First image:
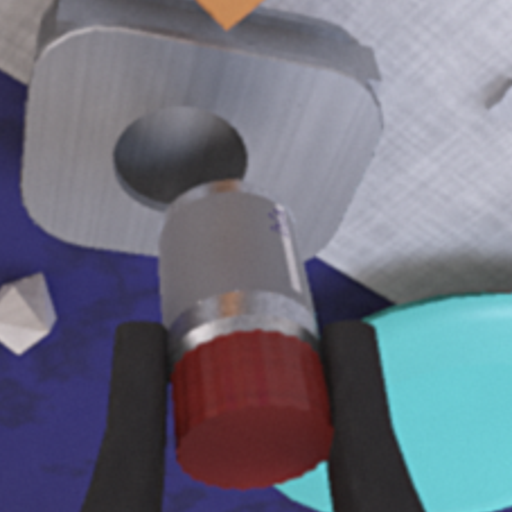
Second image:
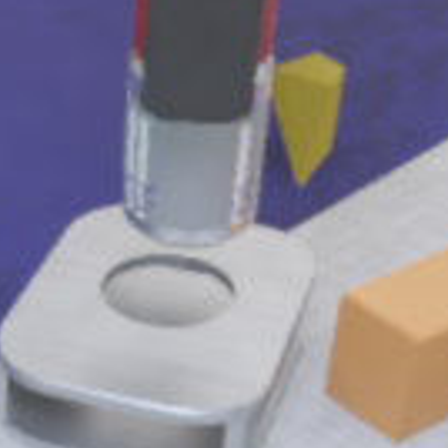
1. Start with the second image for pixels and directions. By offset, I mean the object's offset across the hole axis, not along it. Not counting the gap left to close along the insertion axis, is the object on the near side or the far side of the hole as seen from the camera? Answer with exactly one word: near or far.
near

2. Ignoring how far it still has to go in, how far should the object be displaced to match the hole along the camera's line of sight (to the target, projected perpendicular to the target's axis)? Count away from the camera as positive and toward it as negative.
+7.2 mm

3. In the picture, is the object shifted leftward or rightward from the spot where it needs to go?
It's shifted rightward.

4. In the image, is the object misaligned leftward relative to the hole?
No

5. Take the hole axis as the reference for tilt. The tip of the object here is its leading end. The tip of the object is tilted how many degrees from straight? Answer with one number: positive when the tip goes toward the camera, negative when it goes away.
-2.7°

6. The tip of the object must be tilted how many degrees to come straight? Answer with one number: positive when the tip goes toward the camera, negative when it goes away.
+2.7°

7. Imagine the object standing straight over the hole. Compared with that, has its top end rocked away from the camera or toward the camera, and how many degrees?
Toward the camera, 2.7 degrees.
